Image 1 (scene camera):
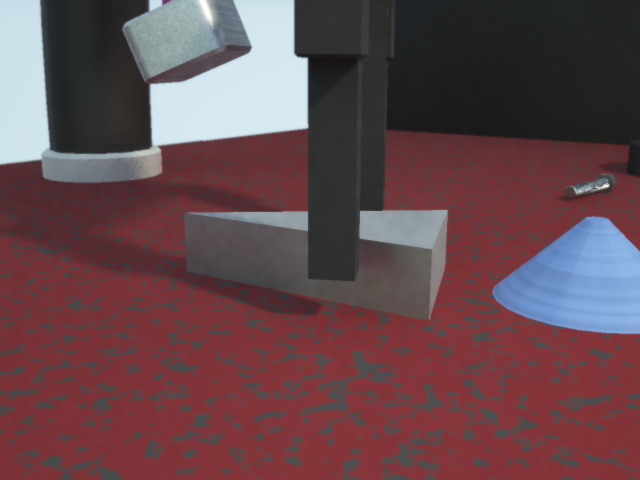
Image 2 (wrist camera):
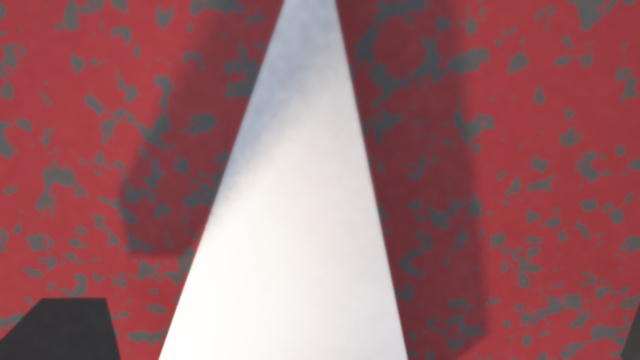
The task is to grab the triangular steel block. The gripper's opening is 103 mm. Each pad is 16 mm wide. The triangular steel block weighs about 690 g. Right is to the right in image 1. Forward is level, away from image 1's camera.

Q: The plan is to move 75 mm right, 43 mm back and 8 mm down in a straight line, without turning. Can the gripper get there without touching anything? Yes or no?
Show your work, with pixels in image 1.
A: Path of the gripper's tip: (353, 235) to (568, 285)
Height above the table: 16 mm to 8 mm
Nothing is in the way.
Answer: Yes
